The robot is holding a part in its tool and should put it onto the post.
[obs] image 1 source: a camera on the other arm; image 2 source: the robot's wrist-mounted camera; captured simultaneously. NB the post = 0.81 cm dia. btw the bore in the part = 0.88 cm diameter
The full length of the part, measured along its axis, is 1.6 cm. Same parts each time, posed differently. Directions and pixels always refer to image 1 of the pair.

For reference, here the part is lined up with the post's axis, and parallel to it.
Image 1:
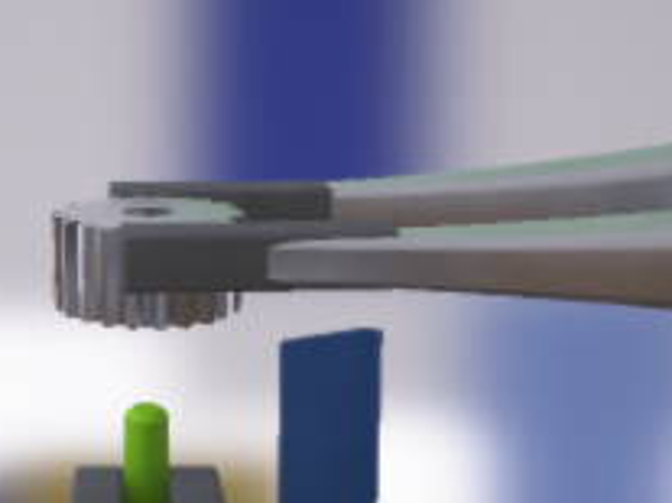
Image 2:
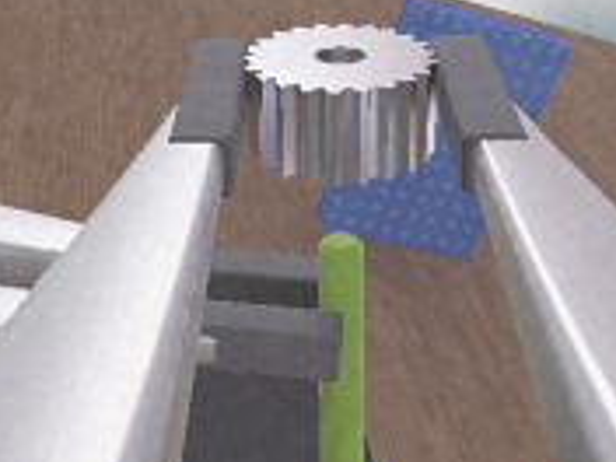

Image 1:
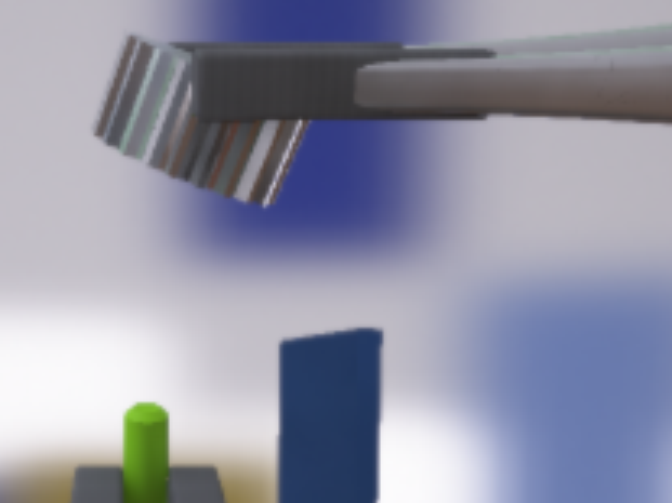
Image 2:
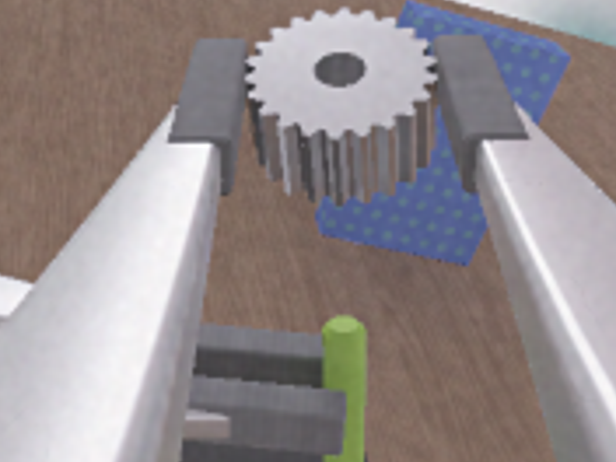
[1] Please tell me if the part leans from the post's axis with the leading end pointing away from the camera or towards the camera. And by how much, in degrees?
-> 1° away
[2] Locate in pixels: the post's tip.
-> [146, 407]

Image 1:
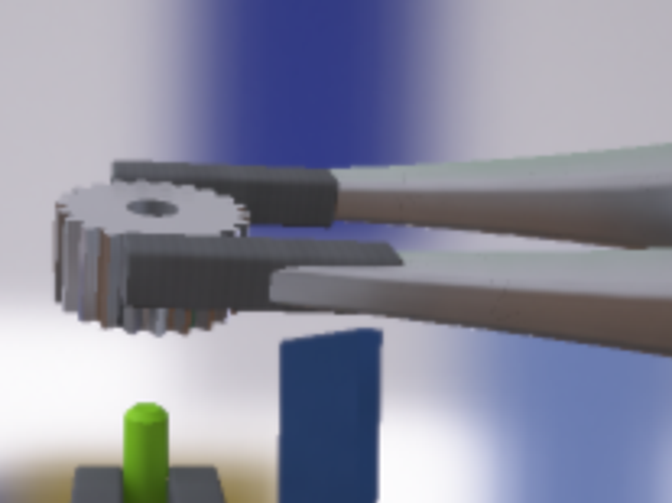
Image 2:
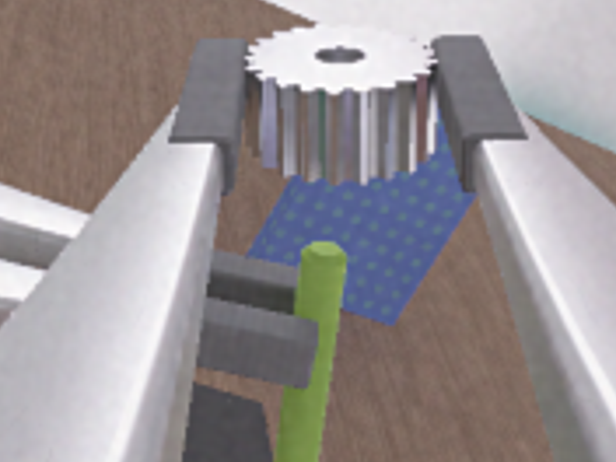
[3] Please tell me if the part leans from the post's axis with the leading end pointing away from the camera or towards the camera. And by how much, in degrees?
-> 7° away
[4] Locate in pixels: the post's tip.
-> [146, 407]

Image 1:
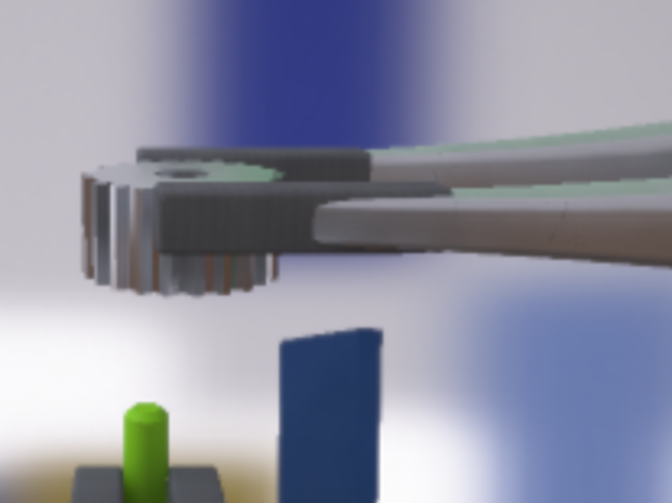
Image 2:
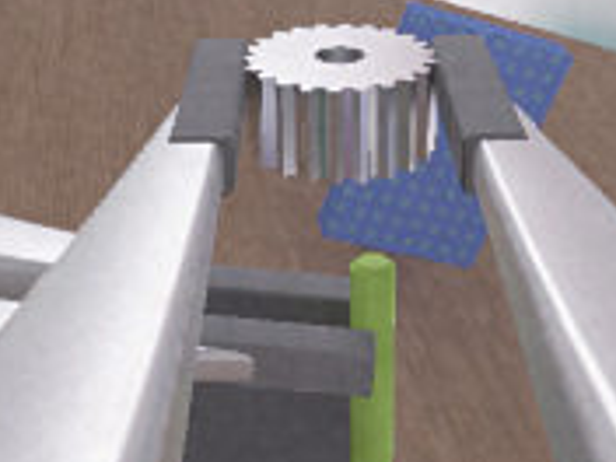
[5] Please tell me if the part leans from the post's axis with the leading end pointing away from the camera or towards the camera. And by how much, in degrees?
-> 0°
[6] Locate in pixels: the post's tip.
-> [146, 407]

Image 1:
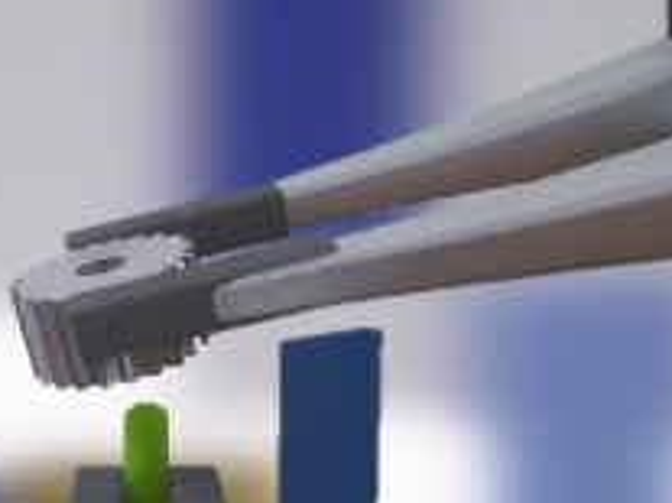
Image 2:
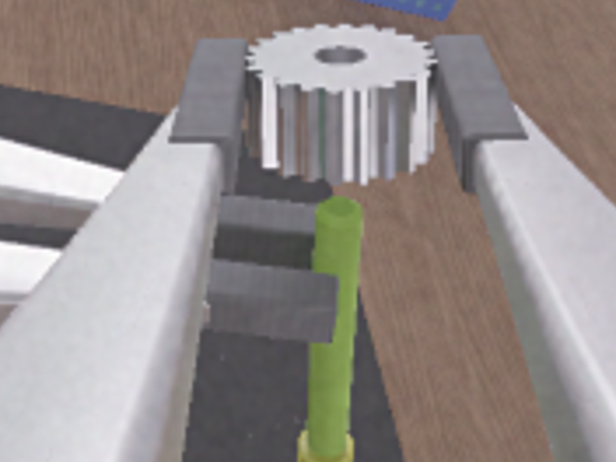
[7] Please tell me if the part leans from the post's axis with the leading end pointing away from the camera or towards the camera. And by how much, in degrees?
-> 3° away
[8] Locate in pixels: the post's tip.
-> [146, 407]

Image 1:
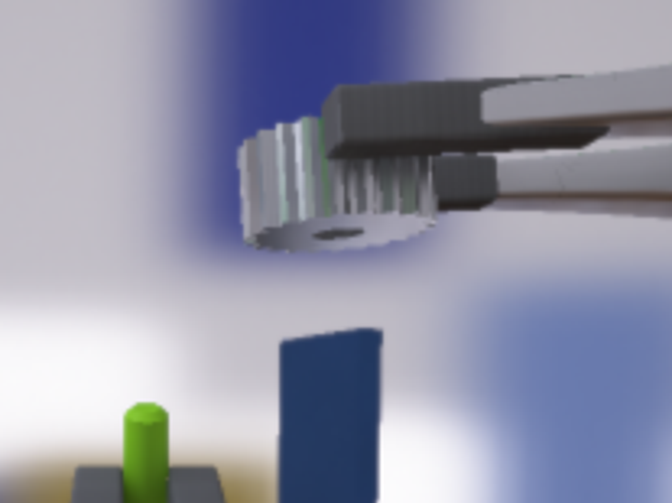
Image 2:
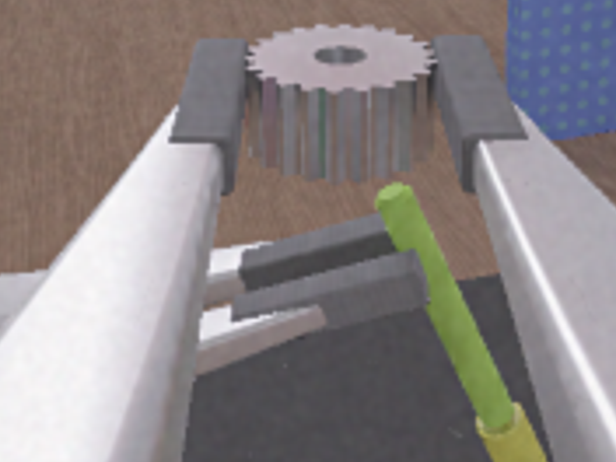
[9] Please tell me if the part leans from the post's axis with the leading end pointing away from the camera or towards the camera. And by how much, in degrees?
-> 23° towards
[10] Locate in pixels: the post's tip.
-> [146, 407]
